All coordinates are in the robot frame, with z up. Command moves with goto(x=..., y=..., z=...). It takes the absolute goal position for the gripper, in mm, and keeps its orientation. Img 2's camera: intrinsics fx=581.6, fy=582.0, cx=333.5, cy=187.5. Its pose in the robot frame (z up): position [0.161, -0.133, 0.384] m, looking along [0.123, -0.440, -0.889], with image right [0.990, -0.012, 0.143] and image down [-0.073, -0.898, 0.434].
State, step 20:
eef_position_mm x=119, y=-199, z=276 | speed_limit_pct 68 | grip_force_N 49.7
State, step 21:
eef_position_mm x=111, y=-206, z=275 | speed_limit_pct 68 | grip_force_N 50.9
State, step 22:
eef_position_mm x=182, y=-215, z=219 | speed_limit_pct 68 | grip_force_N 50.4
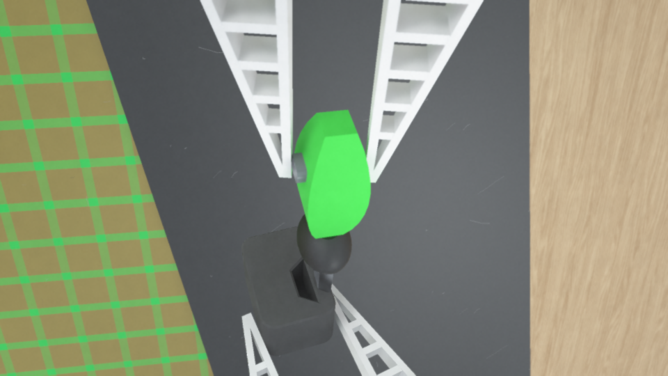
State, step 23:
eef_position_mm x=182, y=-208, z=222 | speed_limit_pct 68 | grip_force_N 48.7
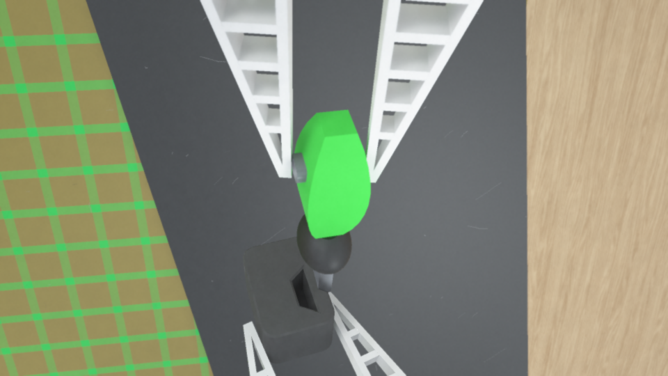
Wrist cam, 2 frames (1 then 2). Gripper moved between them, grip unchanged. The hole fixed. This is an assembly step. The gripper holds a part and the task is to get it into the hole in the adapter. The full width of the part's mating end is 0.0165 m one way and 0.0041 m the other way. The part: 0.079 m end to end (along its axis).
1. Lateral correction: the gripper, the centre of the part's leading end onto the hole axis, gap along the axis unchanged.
goto(x=176, y=-208, z=221)
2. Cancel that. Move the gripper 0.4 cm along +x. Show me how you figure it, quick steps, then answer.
Now at x=182, y=-208, z=222
Move by x=4, y=0, z=0
x: 182 + 4 = 186
y: -208 + 0 = -208
z: 222 + 0 = 222
Final answer: goto(x=186, y=-208, z=222)
